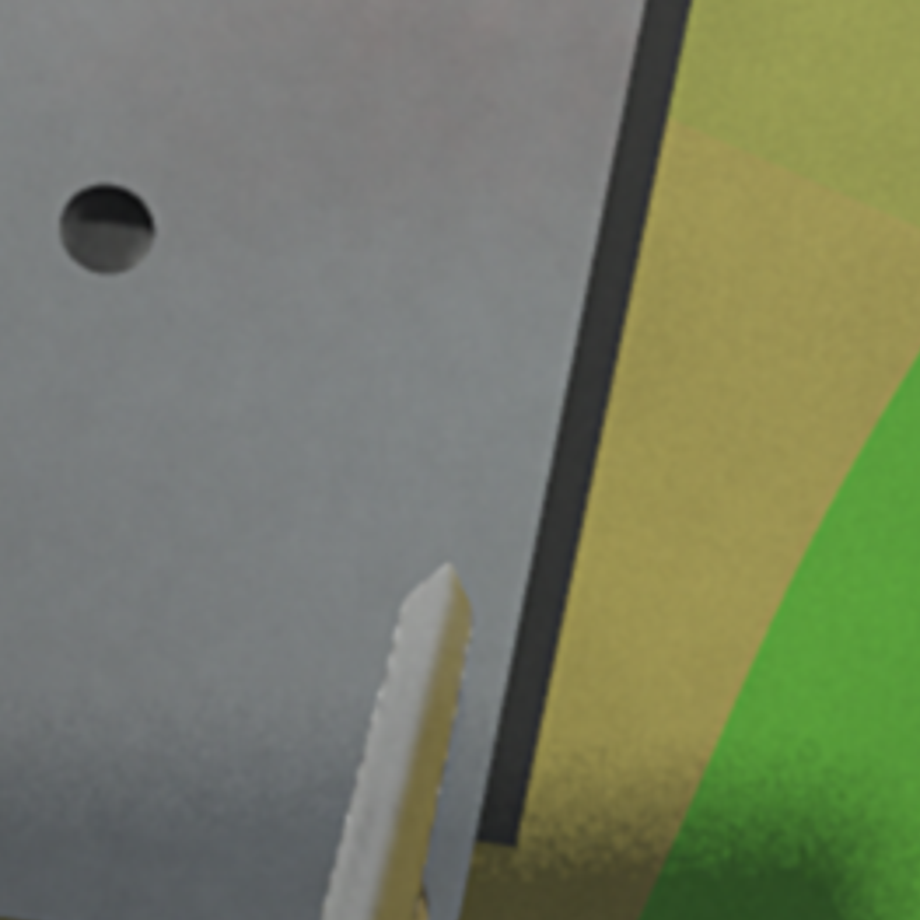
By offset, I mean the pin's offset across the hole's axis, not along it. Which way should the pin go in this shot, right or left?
It should go left.
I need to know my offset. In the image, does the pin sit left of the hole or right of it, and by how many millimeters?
Right of it, 24.8 mm
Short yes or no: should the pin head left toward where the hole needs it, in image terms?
Yes
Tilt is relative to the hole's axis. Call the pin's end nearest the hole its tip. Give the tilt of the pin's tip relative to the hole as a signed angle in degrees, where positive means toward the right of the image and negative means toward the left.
+4°
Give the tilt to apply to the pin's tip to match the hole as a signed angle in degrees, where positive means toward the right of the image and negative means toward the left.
-4°
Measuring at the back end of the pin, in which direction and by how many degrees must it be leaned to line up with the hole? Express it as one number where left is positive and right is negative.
-4°
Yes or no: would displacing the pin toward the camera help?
Yes
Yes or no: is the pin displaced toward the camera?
No
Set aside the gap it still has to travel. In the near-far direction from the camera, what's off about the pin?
It's too far from the camera.
